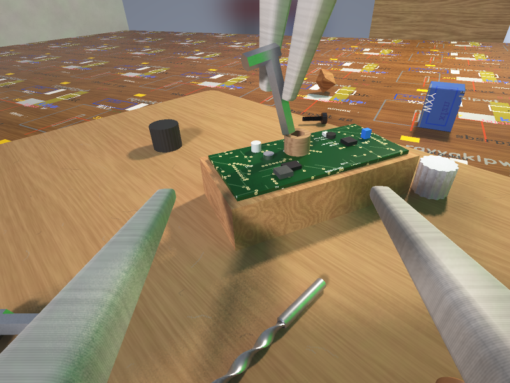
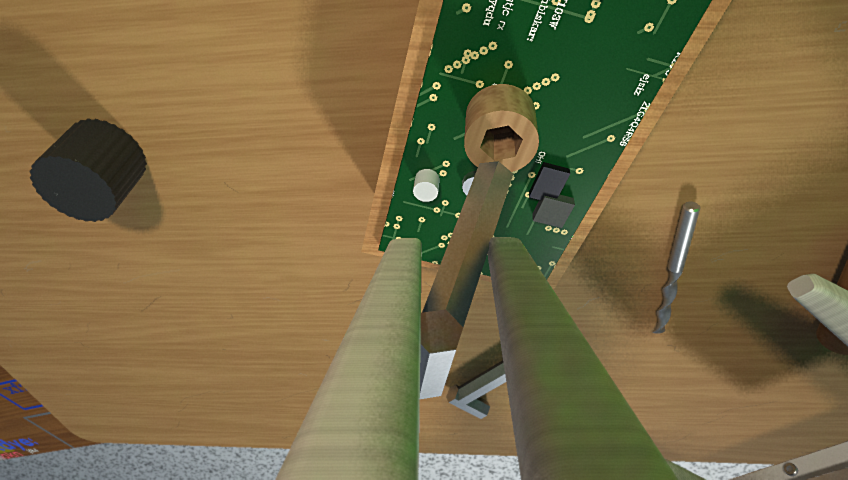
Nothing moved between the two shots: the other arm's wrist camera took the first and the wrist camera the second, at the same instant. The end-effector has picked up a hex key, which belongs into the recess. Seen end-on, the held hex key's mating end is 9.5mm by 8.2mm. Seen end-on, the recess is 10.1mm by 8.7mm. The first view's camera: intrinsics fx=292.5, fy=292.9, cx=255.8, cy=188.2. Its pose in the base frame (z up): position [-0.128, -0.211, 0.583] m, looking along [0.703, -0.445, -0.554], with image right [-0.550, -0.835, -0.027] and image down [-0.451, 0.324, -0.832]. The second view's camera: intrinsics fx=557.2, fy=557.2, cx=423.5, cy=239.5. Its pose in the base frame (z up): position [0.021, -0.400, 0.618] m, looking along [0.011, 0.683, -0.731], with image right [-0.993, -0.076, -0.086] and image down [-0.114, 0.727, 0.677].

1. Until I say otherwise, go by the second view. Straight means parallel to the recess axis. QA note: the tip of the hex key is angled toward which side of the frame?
Right
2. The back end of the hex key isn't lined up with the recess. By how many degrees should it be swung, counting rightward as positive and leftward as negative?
+14.1°
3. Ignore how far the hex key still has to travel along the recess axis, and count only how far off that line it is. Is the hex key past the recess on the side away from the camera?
Yes
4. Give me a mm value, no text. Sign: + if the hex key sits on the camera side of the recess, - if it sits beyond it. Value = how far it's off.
-7.0
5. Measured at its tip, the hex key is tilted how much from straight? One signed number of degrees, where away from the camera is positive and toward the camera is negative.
-6.4°
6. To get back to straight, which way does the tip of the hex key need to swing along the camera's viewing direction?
Away from the camera
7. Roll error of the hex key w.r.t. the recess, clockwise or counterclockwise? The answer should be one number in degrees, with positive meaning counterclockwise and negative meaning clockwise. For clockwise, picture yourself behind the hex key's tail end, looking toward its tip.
6.0
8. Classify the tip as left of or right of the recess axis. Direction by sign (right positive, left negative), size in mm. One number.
-1.6
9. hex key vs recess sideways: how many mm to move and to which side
1.6 mm, right
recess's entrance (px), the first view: (297, 133)
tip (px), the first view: (288, 132)
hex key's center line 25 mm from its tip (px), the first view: (279, 93)
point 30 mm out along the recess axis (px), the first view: (300, 85)
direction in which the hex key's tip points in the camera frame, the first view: [0.27, 0.85, 0.45]
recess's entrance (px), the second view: (501, 143)
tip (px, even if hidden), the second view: (494, 173)
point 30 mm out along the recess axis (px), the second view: (503, 229)
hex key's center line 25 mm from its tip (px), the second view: (466, 253)
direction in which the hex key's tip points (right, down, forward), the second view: [0.31, -0.74, 0.60]
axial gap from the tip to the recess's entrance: 2.1 mm
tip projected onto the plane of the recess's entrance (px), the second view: (494, 168)
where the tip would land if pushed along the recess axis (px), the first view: (288, 135)
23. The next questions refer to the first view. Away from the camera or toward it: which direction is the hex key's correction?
Away from the camera.
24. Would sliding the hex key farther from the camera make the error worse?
No
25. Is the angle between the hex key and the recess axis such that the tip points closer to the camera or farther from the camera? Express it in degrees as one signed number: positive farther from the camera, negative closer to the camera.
-4.2
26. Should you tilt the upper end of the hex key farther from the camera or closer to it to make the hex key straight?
closer
